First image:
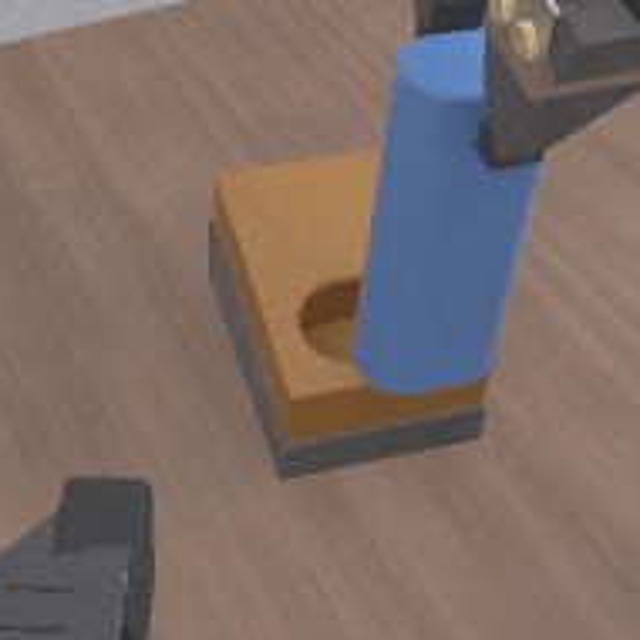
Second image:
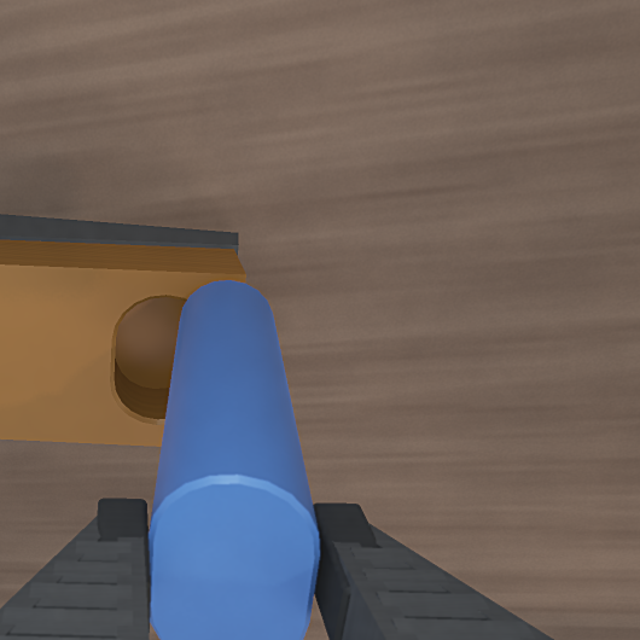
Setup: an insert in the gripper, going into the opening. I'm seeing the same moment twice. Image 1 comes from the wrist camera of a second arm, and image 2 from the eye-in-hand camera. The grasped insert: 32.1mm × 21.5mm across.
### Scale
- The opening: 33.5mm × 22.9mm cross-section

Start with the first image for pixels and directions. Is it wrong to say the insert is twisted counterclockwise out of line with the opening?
No

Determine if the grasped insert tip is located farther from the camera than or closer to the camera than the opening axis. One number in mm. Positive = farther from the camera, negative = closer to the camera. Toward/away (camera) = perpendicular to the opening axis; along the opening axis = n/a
-8.9

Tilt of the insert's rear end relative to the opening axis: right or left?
Left

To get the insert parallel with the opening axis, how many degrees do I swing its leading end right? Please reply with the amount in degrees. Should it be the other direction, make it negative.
-2

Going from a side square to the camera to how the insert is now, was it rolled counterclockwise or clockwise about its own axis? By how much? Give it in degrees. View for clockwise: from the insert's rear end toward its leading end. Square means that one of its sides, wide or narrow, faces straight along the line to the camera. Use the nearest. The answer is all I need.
Counterclockwise, 32°

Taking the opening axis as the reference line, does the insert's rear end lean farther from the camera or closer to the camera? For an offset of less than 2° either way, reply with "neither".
Farther

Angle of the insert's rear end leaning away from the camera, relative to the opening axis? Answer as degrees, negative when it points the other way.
8
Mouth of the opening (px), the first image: (370,315)
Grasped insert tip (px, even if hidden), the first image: (420,355)
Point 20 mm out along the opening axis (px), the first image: (381,259)
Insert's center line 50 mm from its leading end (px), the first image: (455,180)
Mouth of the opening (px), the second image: (162,362)
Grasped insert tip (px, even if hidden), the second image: (224,343)
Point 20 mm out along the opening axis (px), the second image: (166,405)
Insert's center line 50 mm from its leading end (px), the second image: (226,461)
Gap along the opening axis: 1.8 mm
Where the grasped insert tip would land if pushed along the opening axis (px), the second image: (223,340)
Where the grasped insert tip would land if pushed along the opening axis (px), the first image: (419,360)
